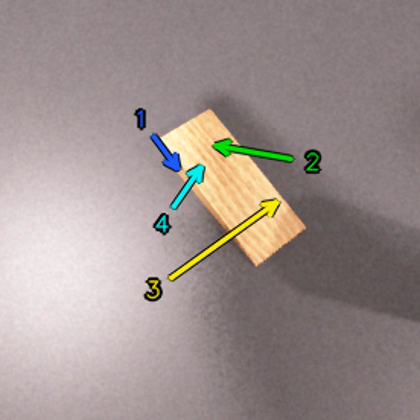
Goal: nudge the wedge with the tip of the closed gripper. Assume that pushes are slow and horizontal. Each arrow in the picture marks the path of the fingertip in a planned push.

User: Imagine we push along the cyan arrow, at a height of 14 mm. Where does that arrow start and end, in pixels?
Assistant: From [173, 206] to [200, 167]

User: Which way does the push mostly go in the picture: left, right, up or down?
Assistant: up

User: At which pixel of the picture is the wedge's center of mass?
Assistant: [219, 172]

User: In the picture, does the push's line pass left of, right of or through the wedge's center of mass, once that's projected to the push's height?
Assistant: Left of it

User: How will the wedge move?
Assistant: It slides, and turns clockwise by about 15° (seen from above).
